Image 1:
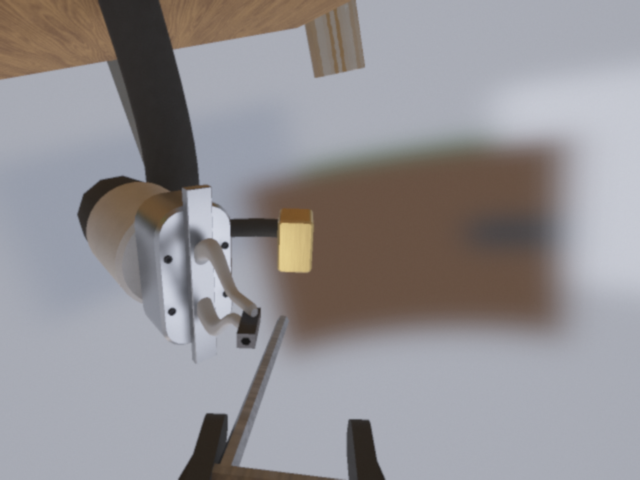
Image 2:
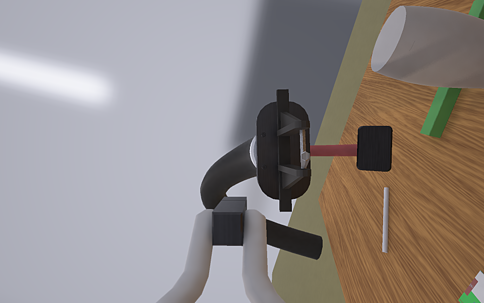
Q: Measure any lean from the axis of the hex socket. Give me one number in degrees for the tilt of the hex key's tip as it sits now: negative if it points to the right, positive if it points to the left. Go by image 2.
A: +9°

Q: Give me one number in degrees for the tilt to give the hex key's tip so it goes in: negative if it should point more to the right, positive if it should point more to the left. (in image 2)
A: -9°

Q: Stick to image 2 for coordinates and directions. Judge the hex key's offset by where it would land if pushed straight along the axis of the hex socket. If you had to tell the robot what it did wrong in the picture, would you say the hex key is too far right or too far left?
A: I'd say it's too far right.

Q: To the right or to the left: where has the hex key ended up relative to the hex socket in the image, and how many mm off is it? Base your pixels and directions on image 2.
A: To the right, 29.1 mm

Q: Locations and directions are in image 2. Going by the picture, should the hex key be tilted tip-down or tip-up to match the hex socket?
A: tip-down

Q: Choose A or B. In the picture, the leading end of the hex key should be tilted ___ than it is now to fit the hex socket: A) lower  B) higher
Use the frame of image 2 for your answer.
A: A

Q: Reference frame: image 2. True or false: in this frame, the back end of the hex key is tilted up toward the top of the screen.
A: False

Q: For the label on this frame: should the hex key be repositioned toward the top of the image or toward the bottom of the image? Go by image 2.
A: Bottom
